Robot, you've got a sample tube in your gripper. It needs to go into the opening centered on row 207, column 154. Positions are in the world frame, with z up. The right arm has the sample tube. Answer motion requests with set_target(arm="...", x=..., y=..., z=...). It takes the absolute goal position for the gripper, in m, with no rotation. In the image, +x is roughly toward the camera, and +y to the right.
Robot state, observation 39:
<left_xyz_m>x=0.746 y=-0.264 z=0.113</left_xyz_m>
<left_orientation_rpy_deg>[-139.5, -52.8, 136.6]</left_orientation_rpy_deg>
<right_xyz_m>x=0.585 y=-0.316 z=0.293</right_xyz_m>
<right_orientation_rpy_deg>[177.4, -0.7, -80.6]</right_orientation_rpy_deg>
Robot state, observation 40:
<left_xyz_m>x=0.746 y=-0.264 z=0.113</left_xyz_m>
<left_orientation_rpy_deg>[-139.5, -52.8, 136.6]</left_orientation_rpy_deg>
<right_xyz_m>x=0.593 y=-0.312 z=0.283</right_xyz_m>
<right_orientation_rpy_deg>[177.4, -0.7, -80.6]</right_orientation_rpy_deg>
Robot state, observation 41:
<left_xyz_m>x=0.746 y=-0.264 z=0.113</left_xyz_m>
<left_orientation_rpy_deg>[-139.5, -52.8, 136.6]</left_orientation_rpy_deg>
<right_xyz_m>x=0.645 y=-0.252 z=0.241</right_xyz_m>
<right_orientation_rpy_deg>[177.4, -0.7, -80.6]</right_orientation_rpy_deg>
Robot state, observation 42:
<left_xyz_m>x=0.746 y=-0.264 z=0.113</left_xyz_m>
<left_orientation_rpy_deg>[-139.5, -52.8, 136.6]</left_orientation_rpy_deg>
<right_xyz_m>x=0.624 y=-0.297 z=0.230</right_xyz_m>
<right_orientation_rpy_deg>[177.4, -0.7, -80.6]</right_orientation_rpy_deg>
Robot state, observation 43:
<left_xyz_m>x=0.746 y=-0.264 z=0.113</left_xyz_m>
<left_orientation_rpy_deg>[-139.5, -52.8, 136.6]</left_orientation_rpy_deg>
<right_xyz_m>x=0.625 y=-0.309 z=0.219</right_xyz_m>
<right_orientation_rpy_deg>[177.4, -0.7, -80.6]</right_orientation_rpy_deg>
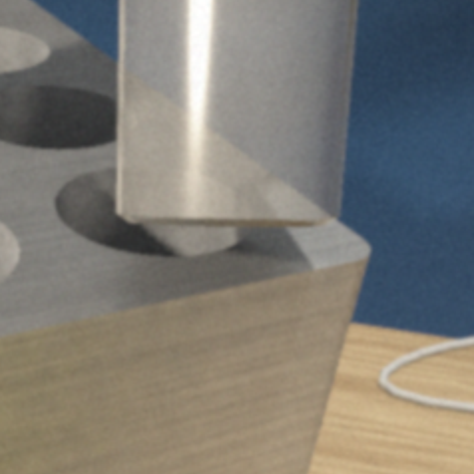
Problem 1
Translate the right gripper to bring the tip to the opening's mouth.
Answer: set_target(arm="right", x=0.607, y=-0.319, z=0.212)
